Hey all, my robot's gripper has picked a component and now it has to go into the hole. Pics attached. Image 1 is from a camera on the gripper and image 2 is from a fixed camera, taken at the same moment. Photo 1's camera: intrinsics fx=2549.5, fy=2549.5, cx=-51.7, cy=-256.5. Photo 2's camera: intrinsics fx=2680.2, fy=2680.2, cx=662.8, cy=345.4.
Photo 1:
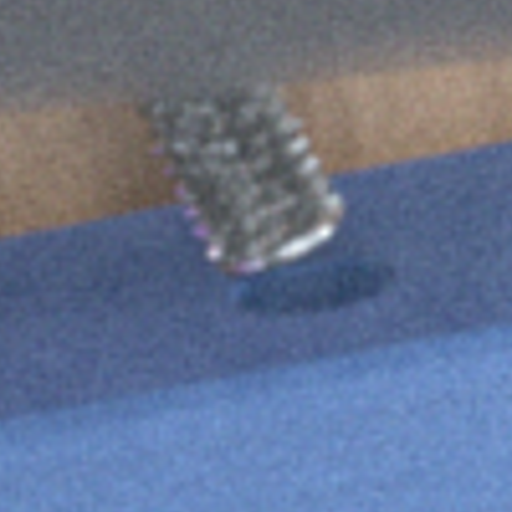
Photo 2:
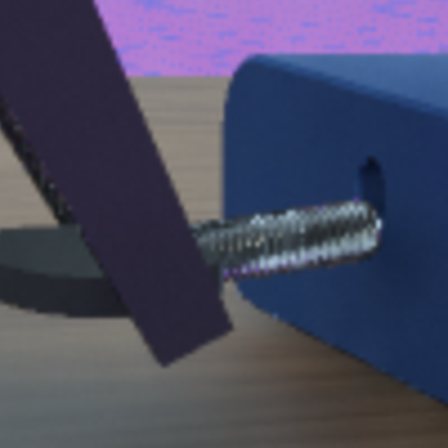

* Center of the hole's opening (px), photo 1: (311, 286)
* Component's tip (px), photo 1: (282, 243)
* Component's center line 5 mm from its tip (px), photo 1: (227, 137)
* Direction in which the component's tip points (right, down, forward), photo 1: [0.46, 0.89, 0.03]
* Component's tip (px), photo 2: (363, 229)
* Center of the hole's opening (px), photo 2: (371, 191)
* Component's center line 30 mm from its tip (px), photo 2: (105, 267)
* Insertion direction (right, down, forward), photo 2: [0.87, -0.06, 0.50]
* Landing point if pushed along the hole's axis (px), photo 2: (372, 229)
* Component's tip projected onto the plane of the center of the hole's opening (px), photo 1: (286, 265)

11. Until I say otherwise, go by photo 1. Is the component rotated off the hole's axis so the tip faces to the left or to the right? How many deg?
Right, 17°

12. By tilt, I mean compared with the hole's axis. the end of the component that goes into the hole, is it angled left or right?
right

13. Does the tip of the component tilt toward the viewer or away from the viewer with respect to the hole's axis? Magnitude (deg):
0°

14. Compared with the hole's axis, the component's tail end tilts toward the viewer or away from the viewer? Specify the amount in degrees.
0°

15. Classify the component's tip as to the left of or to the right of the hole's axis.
Left

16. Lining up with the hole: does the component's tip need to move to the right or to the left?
Right
